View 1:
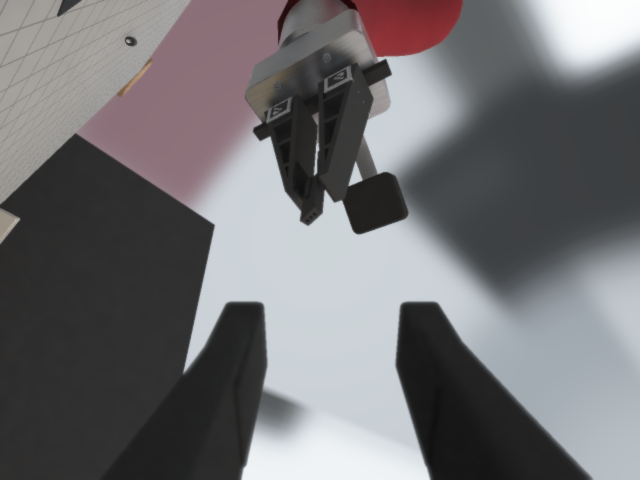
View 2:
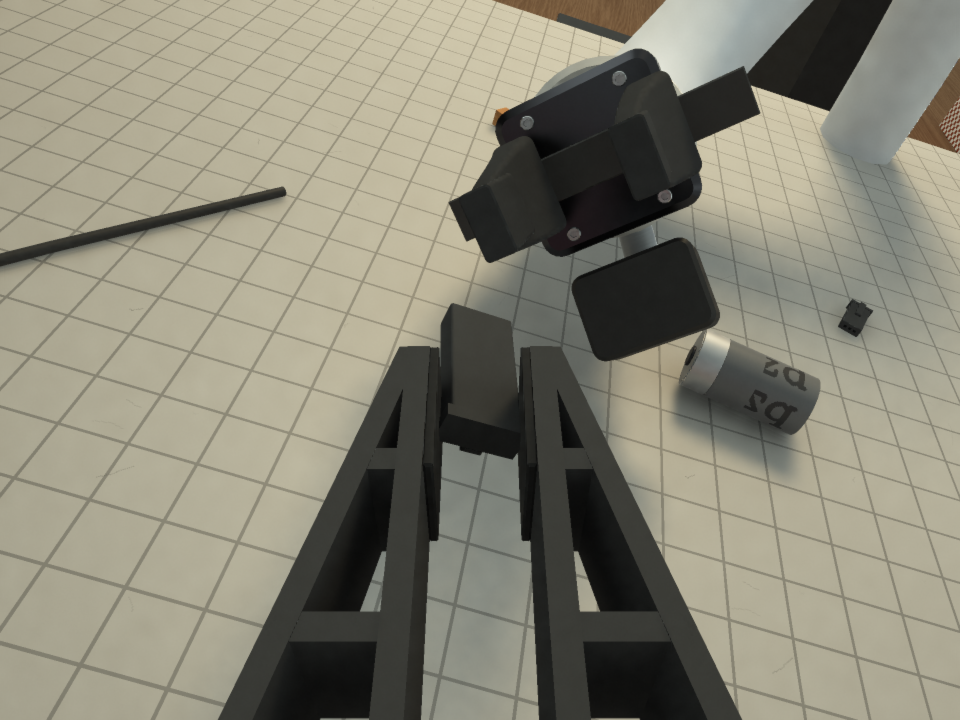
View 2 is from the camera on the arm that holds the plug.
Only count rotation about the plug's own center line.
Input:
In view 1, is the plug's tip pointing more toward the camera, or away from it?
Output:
toward
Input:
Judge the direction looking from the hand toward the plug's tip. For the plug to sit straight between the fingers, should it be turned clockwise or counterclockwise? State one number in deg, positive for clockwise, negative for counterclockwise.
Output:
-23
